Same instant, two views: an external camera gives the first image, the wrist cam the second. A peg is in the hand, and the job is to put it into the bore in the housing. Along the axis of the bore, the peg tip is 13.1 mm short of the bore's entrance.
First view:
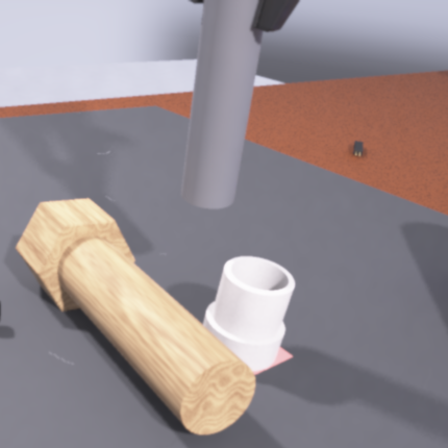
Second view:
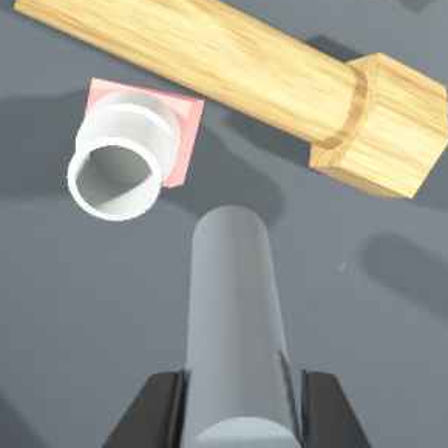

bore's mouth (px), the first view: (259, 274)
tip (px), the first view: (207, 196)
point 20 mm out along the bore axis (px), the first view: (276, 219)
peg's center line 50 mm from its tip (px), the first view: (230, 39)
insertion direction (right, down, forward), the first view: [-0.18, 0.77, 0.61]
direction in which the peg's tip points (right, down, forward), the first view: [-0.10, 0.76, 0.64]
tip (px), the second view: (230, 239)
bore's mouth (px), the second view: (114, 180)
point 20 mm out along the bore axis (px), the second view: (99, 220)
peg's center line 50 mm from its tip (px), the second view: (237, 369)
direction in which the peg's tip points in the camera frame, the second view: [-0.11, -0.27, 0.96]
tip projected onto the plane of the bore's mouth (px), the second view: (231, 213)
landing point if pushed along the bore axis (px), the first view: (199, 230)
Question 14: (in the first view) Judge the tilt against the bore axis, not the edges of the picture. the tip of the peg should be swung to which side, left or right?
left
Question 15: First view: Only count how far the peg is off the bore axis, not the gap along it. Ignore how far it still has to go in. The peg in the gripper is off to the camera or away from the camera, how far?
Away from the camera, 20.2 mm.
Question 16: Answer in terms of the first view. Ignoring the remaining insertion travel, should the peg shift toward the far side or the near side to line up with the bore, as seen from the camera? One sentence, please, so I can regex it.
It should shift toward the near side.
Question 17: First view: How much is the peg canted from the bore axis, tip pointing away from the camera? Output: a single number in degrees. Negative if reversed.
3
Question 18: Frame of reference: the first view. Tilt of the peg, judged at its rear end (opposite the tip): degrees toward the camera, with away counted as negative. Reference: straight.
3°
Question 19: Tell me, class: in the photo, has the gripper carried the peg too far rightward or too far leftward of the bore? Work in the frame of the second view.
It has carried it too far rightward.
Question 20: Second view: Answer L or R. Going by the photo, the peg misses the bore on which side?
R
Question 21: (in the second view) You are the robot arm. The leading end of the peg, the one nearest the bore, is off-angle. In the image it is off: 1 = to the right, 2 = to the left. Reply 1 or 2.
2
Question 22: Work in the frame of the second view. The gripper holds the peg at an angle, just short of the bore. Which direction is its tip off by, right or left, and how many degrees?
Left, 2 degrees
